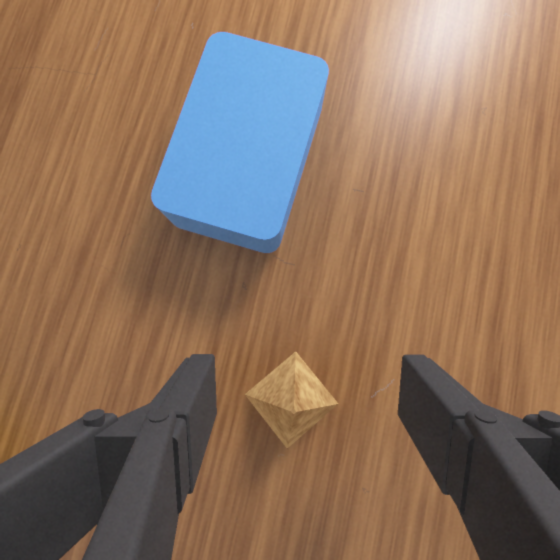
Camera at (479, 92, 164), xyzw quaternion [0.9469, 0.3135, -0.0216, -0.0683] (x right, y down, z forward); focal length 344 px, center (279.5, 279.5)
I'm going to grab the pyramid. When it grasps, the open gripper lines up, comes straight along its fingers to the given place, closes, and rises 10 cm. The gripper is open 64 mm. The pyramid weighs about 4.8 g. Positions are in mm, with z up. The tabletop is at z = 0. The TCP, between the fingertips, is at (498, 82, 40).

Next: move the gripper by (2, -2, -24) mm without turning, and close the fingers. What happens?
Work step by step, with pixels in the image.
Open fingertips: (228, 382) and (381, 383)
Their height above the table: 16 mm
Way in: clear.
The fingers overlap it by 11 mm from their tips.
They meet a corner or a slope.
That's too steep for friction to hold.
Answer: It slips out of the fingers as they lift.

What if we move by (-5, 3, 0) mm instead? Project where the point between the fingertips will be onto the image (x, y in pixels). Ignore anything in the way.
(300, 370)

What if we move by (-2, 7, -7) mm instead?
(310, 363)
